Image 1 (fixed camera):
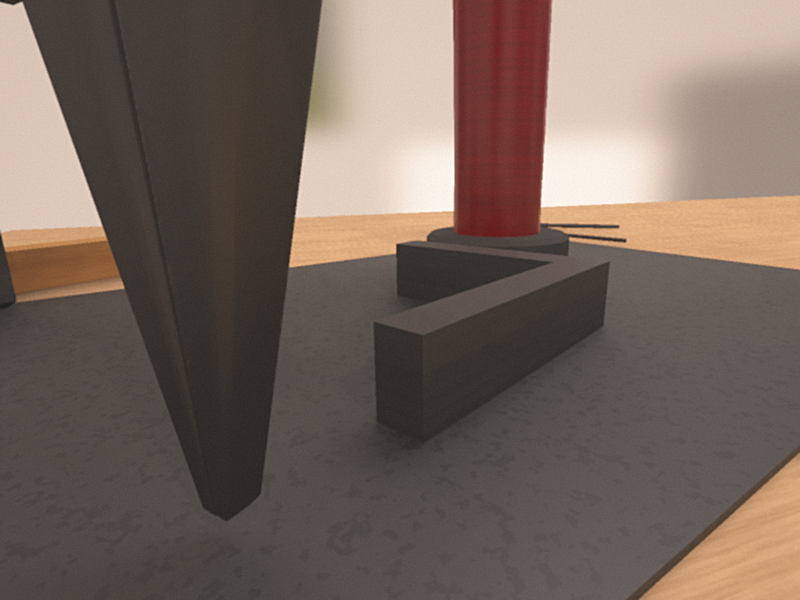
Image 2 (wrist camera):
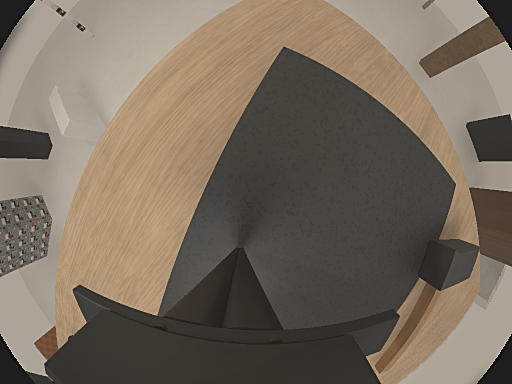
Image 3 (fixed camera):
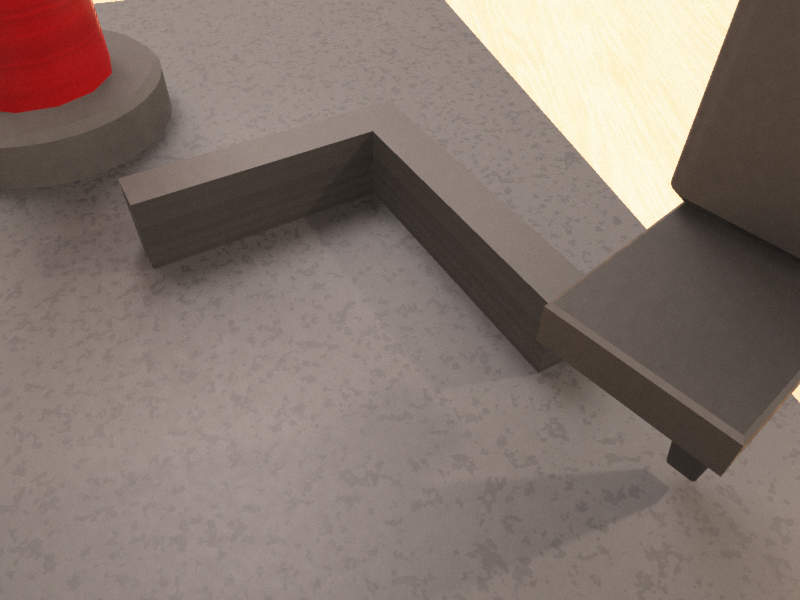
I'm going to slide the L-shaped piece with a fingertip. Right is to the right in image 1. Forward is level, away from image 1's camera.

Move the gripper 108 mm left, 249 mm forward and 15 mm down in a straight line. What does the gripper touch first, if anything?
The table
